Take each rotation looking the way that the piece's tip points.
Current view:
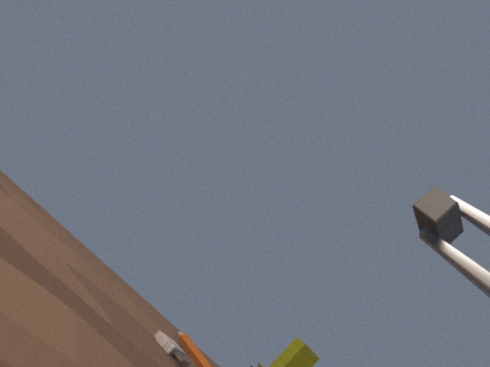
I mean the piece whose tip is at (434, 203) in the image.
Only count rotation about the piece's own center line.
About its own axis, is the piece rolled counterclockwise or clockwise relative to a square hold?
Counterclockwise
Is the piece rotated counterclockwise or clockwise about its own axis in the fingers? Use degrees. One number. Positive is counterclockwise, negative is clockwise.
7
